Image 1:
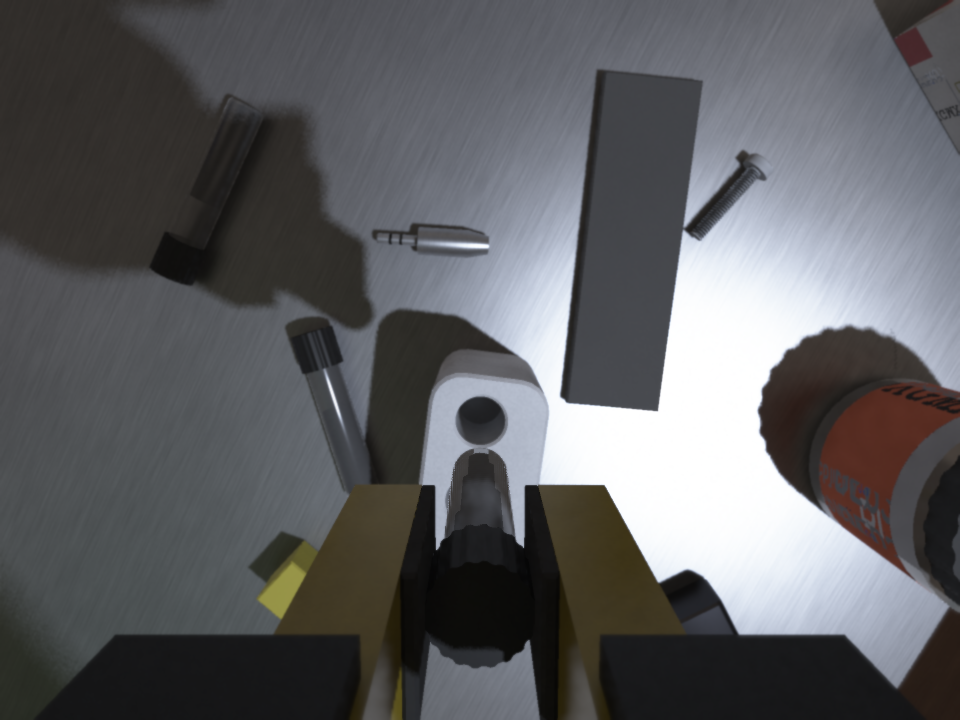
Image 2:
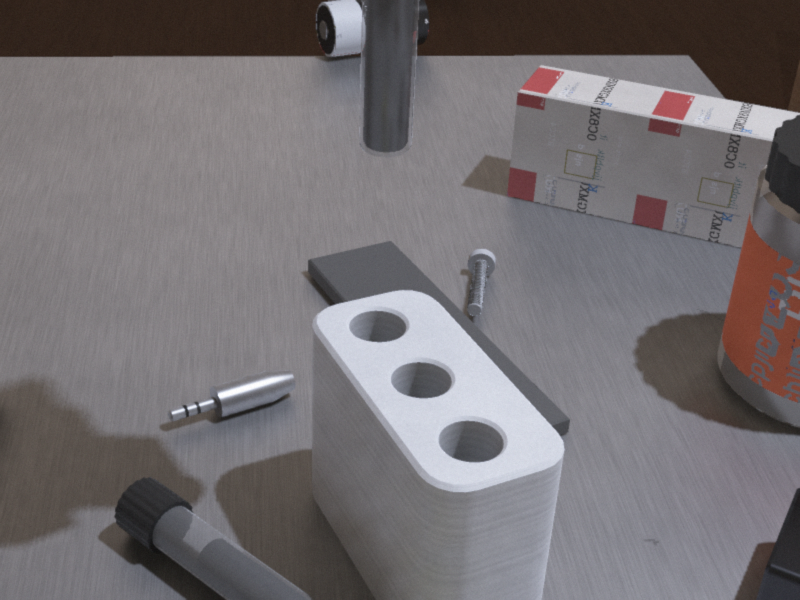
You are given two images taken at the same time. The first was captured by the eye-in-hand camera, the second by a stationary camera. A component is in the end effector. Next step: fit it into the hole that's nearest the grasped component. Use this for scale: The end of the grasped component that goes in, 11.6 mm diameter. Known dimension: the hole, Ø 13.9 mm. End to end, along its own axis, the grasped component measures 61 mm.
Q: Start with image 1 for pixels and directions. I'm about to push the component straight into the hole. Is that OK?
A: Yes. It's lined up and straight, so guide it straight in.
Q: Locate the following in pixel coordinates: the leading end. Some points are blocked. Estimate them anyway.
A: [479, 473]
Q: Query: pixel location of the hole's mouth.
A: [480, 421]
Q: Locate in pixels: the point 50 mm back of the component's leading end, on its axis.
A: [479, 576]
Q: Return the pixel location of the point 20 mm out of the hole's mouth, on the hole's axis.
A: [480, 439]
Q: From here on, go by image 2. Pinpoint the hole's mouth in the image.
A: [377, 323]
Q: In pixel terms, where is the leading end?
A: [385, 146]
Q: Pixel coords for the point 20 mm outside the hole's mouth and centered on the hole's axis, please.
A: [380, 252]
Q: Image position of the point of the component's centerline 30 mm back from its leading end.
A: [390, 13]
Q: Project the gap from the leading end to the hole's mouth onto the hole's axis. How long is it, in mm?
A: 47.2 mm
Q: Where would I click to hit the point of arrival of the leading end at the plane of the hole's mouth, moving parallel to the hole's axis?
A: [378, 324]
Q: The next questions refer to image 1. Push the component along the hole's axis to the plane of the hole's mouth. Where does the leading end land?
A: [479, 423]
